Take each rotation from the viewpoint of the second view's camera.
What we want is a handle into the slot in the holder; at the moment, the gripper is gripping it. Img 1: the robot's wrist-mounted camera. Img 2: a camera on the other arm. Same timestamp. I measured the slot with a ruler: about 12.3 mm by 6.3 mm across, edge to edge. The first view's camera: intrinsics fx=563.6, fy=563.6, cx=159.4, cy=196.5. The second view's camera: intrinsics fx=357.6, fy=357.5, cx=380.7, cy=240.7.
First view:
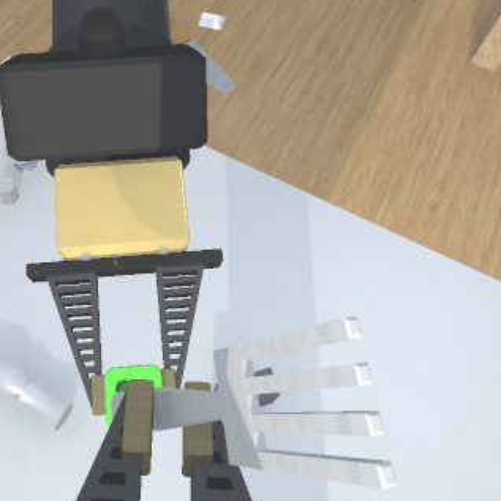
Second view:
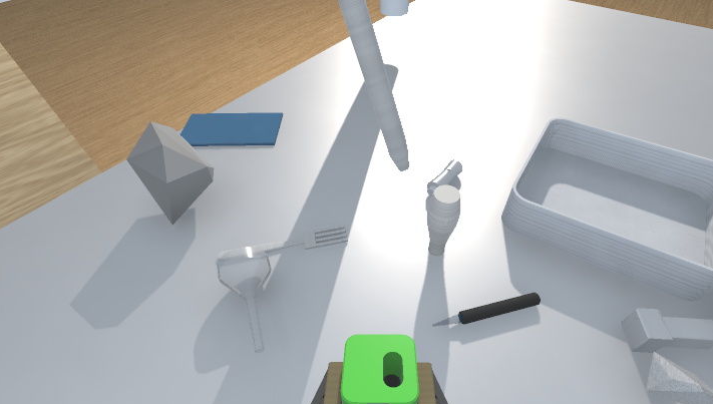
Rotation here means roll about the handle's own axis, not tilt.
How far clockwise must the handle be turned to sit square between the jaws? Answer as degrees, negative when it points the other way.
+9.8

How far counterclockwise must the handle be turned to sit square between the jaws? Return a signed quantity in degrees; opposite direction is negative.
-9.8

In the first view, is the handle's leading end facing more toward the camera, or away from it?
Away
